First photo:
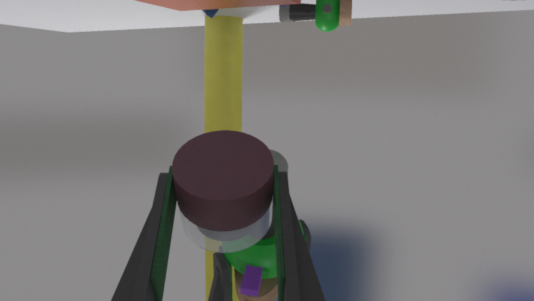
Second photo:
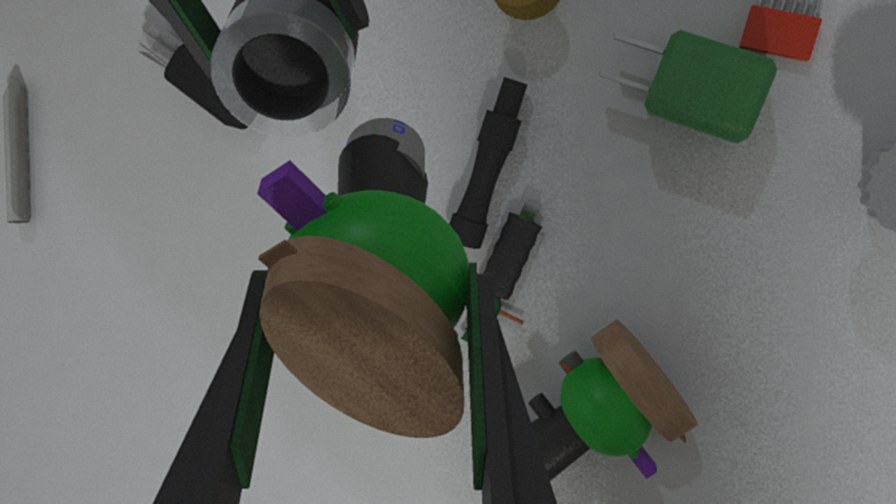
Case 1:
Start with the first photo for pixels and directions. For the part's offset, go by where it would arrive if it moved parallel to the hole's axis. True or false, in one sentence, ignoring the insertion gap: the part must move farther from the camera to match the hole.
False, it must not move farther from the camera.
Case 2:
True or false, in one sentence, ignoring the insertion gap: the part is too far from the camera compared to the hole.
True, it is too far from the camera.
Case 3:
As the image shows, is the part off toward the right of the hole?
Yes
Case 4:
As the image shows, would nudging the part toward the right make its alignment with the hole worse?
Yes
